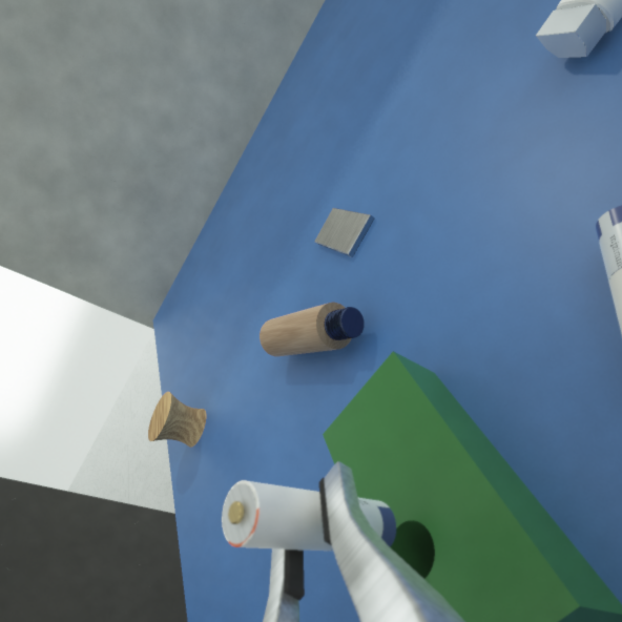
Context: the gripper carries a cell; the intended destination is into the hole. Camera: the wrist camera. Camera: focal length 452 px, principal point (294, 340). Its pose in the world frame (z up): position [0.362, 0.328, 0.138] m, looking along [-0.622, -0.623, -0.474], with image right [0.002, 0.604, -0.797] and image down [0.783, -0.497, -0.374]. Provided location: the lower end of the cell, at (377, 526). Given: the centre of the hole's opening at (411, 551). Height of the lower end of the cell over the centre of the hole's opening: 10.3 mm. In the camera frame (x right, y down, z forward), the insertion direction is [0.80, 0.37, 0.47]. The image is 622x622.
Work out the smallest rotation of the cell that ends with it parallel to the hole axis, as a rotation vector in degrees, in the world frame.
[4, -7, 0]
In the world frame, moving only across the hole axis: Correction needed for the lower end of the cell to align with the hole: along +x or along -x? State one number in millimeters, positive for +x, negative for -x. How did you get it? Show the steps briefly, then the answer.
Move toward the bottom of the picture ≈ 4.5 mm, along [0.93, -0.37, 0.00]
Move to the far side ≈ -4.6 mm, along [-0.37, -0.93, 0.00]
x: 4.5 × 0.93 + -4.6 × -0.37 = 5.9 mm
Answer: 5.9
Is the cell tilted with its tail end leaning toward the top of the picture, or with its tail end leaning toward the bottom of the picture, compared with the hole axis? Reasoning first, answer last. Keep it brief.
Tip at (377, 526)
50 mm back along its center line: (238, 512)
If it were straight, that would be at (230, 489)
The difference has a component of 21.1 px toward the bottom of the picture
At about 4.55 px/mm, that's 21.1 / 4.55 = 4.6 mm
Its tail end leans asin(4.6 / 50) = 5° that way, so its tip points toward the top of the picture
Answer: down
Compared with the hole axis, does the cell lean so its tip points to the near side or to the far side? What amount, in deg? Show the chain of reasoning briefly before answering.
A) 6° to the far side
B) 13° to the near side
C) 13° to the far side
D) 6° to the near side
If it were straight, the cell would be seen about 45° from end-on
It's seen about 39° from end-on
Its tail end leans 45 - 39 = 6° to the near side, so its tip points to the far side
Answer: A
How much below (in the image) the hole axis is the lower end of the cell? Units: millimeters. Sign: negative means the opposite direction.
-4.5
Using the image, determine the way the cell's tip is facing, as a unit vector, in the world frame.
[-0.13, -0.07, -0.99]
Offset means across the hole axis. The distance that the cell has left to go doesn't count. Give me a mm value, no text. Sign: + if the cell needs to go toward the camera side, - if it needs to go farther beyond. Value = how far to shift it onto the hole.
4.6
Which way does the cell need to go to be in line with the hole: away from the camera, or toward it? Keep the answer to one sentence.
It needs to go toward the camera.
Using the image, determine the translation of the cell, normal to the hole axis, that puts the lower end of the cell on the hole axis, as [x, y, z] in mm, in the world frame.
[5.9, 2.6, 0.0]
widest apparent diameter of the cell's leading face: 52 px
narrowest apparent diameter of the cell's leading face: 38 px
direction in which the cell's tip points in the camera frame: [0.74, 0.31, 0.60]
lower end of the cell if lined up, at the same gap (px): (386, 545)
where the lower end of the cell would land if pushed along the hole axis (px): (401, 532)
